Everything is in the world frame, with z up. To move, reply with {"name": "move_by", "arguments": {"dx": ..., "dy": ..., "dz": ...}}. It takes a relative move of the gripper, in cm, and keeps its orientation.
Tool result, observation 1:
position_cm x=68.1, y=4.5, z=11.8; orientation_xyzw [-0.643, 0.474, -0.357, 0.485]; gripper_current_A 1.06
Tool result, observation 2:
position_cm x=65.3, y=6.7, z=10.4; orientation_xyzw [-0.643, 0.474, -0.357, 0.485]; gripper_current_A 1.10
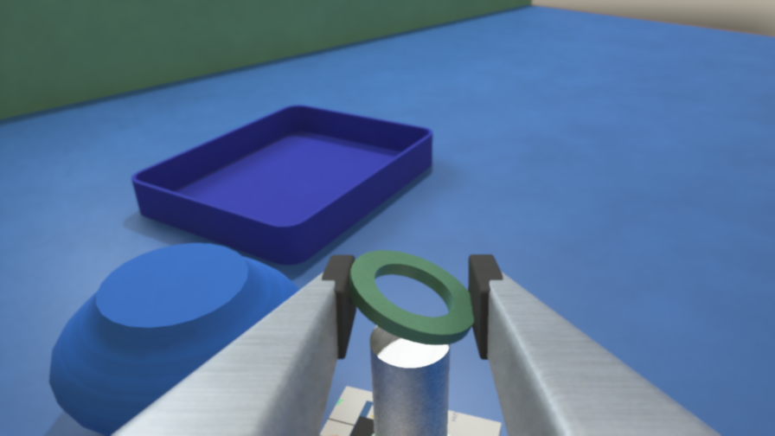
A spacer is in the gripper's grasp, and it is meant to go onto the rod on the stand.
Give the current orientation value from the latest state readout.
[-0.643, 0.474, -0.357, 0.485]
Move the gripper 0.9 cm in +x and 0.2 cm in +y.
{"name": "move_by", "arguments": {"dx": 0.9, "dy": 0.2, "dz": 0.0}}
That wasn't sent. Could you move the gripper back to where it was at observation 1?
{"name": "move_by", "arguments": {"dx": 2.8, "dy": -2.2, "dz": 1.4}}
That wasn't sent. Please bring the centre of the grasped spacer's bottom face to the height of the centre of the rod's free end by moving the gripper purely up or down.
{"name": "move_by", "arguments": {"dx": 0.0, "dy": 0.0, "dz": -1.2}}
